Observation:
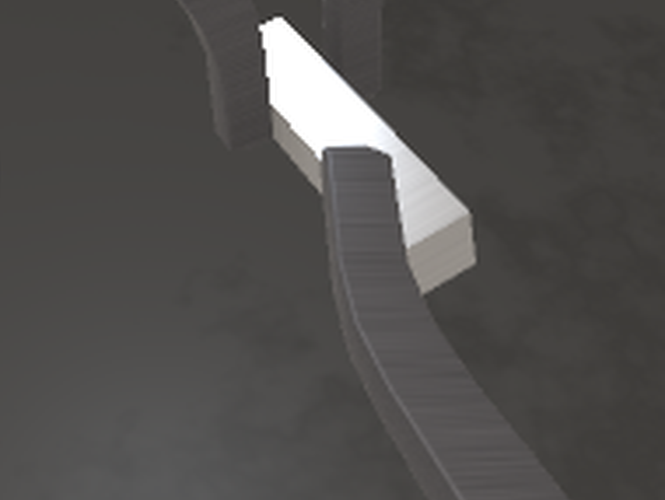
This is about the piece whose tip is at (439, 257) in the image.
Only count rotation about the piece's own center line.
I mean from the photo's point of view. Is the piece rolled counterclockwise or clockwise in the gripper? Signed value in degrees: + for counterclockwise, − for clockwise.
8
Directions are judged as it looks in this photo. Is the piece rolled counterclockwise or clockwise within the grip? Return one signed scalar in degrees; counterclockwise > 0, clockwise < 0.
8
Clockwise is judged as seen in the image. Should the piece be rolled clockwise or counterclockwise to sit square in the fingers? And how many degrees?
8 degrees clockwise
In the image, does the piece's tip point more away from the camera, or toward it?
toward
